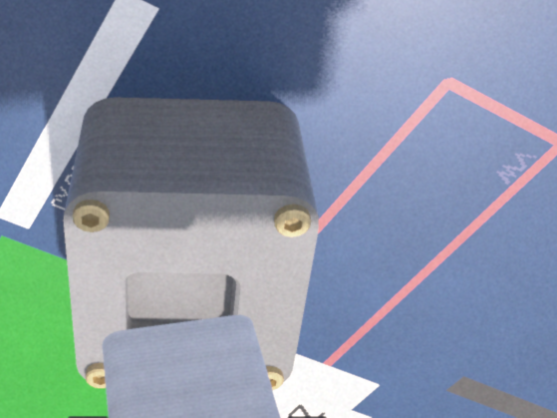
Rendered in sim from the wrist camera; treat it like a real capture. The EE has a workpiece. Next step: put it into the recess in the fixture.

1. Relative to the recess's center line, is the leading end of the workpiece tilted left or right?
Left
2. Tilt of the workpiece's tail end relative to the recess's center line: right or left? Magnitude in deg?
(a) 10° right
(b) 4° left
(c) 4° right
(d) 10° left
a
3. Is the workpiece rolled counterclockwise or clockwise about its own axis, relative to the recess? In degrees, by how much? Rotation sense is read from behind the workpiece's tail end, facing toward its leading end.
Counterclockwise, 2°
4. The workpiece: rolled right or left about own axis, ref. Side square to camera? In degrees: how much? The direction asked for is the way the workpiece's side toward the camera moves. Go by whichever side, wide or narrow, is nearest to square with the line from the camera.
Right, 6°
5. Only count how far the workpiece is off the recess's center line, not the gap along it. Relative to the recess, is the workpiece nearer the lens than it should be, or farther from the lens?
Nearer
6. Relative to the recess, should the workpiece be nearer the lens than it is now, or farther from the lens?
Farther
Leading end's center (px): (178, 370)
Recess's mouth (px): (179, 313)
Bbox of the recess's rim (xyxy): [124, 274, 237, 349]
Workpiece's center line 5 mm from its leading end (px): (184, 399)
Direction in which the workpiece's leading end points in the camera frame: [-0.17, -0.57, 0.81]
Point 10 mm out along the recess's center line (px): (179, 352)
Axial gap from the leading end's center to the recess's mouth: 3.50 cm
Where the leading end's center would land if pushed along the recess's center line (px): (180, 214)
